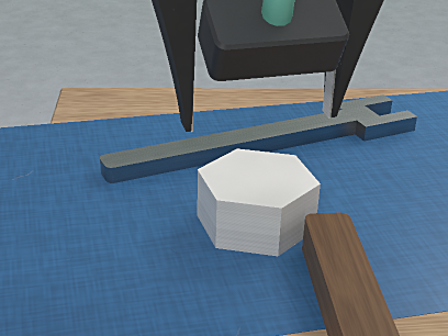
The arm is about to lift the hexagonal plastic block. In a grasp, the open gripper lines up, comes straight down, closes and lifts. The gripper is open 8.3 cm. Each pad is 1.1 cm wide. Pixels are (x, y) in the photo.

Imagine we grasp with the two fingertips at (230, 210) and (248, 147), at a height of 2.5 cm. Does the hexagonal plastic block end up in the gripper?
No.
